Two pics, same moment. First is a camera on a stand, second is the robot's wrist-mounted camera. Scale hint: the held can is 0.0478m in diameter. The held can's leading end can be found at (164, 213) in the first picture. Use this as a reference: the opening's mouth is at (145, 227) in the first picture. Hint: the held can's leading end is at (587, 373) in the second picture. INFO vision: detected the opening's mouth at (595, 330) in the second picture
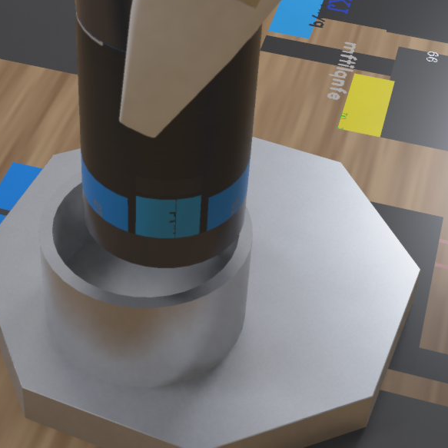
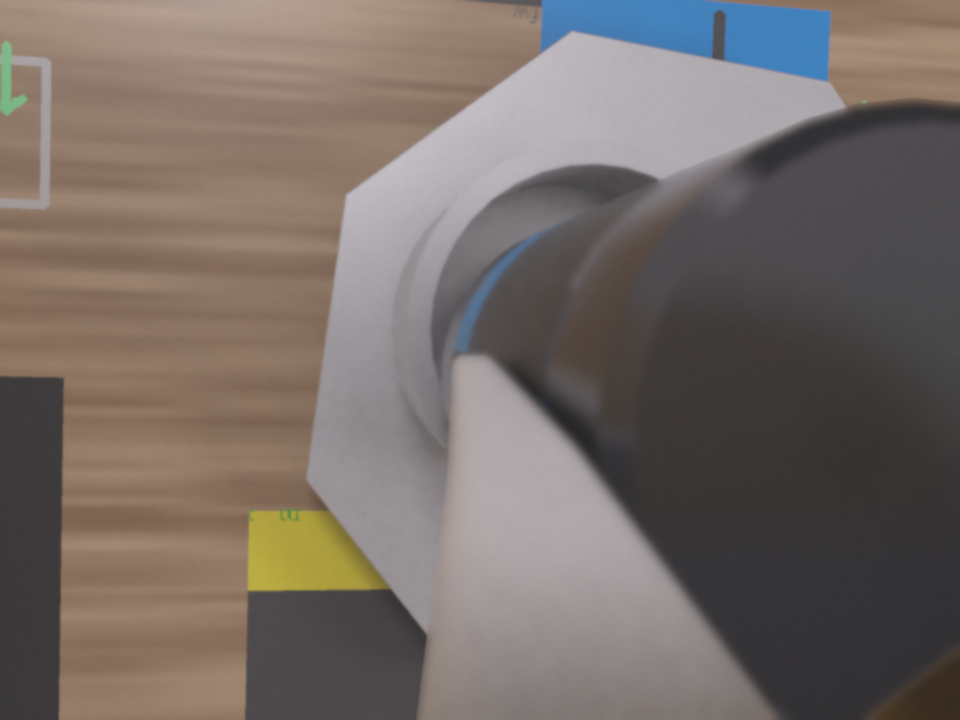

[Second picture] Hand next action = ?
Move the held can 4.5 mm to the right and 6.8 mm toward the top of the picture. Then push it straight in.
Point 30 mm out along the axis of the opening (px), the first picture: (146, 153)
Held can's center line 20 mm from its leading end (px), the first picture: (165, 163)
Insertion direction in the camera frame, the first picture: [-0.02, 0.74, 0.67]
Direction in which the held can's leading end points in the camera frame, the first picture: [-0.02, 0.74, 0.67]
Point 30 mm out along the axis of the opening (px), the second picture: (650, 331)
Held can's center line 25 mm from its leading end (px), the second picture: (634, 382)
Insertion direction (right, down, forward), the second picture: [-0.16, -0.04, 0.99]
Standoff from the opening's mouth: 11.8 mm
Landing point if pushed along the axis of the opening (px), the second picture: (569, 370)
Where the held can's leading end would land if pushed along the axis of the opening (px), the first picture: (163, 241)

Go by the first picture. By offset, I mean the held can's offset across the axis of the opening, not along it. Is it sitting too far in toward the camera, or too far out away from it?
Too far in toward the camera

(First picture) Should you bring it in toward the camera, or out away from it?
Out away from it

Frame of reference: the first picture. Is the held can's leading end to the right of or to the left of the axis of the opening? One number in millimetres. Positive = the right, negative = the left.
5.4
